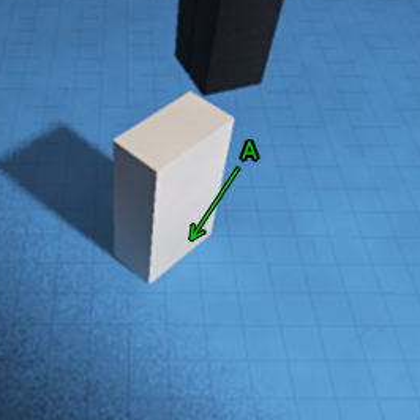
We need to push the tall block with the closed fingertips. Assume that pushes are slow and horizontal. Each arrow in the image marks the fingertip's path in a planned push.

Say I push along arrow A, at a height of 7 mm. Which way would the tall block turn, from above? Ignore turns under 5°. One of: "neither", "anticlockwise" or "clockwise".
clockwise
